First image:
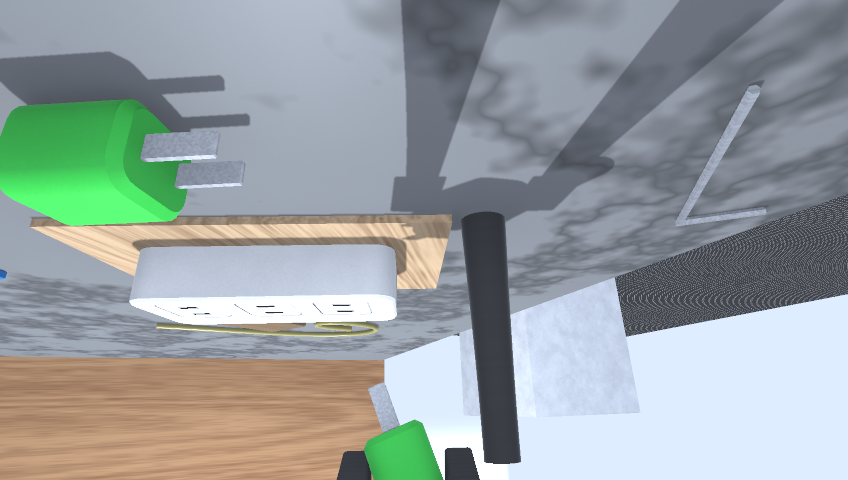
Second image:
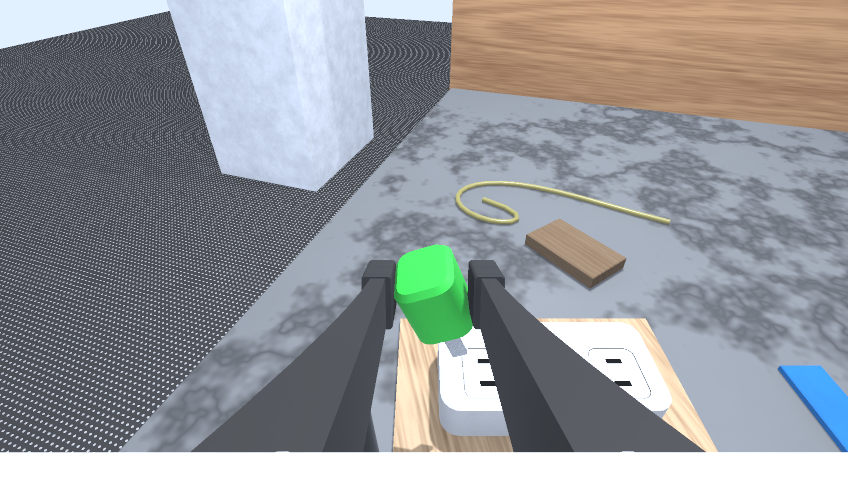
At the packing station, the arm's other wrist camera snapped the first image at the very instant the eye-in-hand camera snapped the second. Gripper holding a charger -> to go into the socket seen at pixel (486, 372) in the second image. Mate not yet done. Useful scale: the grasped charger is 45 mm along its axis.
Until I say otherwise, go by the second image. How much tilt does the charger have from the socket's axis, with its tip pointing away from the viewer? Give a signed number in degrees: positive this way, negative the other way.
5
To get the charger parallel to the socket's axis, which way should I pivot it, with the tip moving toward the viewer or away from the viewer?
toward
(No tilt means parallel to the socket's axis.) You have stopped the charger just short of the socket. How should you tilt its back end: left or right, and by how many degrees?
Right, 20°
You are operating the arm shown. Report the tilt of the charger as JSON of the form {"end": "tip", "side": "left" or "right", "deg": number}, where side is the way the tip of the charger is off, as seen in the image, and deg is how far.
{"end": "tip", "side": "right", "deg": 20}
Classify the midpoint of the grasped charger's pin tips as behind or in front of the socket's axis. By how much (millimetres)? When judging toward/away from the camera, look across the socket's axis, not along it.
11.9 mm in front
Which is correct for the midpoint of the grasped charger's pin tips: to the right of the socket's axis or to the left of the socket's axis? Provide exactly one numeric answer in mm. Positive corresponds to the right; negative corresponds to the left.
-13.7
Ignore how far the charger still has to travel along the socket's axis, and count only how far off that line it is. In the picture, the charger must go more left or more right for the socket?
More right
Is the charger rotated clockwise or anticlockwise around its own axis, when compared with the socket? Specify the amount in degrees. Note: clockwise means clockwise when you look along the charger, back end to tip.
0°
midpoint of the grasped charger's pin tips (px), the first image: (376, 386)
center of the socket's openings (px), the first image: (343, 308)
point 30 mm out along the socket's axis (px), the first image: (340, 379)
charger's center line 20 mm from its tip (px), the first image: (394, 437)
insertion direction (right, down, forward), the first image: [-0.03, -0.93, 0.36]
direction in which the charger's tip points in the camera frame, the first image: [-0.38, -0.86, 0.34]
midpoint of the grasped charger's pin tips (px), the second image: (459, 342)
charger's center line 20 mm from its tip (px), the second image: (443, 312)
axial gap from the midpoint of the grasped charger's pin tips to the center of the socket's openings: 33.3 mm
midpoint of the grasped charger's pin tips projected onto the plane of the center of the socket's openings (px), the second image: (455, 388)
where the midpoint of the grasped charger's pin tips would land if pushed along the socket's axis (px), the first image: (377, 302)
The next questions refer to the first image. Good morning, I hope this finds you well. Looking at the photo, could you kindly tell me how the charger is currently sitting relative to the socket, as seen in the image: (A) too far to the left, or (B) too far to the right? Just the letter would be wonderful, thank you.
B
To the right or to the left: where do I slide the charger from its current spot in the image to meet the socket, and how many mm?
To the left, 14.5 mm
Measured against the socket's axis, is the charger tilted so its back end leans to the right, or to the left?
right
